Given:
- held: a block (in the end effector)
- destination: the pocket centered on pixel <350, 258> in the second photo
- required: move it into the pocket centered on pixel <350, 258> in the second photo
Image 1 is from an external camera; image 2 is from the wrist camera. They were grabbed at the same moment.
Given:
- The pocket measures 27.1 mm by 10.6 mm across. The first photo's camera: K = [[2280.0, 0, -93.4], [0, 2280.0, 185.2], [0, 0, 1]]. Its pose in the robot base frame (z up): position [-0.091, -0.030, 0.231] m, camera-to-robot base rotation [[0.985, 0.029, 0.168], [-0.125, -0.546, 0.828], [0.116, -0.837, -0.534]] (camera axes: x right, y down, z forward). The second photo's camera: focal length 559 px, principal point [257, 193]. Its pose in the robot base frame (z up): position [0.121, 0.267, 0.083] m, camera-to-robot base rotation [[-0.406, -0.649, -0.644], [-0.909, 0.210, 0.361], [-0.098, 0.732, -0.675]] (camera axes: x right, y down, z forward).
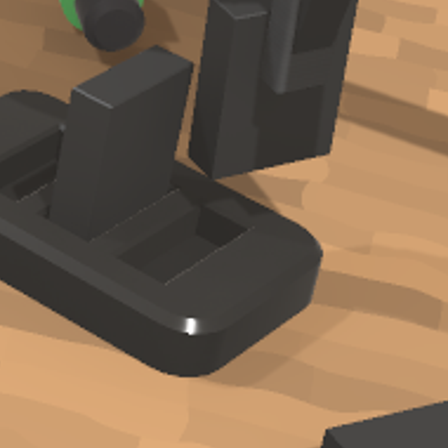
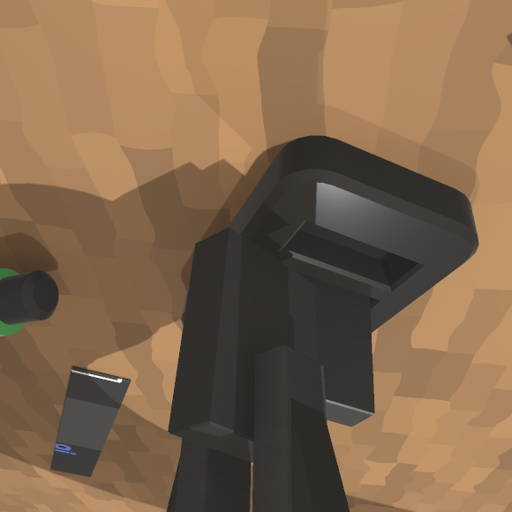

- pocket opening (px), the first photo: [183, 239]
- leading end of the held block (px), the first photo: [258, 156]
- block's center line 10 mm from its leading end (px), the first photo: [266, 109]
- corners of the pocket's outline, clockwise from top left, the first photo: [115, 254], [202, 200], [250, 225], [164, 281]
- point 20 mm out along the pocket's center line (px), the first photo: [204, 144]
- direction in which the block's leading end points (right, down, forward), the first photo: [-0.05, 0.83, 0.56]
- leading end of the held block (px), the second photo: [258, 264]
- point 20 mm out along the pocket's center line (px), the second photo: [352, 344]
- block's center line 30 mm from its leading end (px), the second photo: [248, 425]
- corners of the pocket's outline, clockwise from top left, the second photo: [306, 224], [419, 266], [390, 289], [283, 251]
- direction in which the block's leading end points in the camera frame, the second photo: [0.05, -0.77, 0.63]
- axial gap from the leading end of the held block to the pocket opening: 9.5 mm
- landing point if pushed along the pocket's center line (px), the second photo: [262, 226]
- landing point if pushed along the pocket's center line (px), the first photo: [248, 199]
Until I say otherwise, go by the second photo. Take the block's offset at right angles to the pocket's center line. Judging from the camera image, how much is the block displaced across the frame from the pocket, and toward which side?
18.6 mm toward the left
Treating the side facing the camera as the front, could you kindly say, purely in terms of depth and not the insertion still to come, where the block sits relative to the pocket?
In front of it
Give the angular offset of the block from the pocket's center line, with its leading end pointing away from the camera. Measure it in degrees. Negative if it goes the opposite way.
-3
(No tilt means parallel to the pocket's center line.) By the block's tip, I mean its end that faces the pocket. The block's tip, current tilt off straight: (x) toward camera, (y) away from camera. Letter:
x
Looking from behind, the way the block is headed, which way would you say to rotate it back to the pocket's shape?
Counterclockwise.
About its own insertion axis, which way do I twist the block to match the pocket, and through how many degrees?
Counterclockwise, through 25 degrees.
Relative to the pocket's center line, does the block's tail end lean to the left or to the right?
right
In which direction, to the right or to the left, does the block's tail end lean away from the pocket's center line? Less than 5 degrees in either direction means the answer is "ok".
ok
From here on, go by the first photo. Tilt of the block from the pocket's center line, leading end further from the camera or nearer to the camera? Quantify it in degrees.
further, 3 degrees
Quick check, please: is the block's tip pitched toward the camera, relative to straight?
No
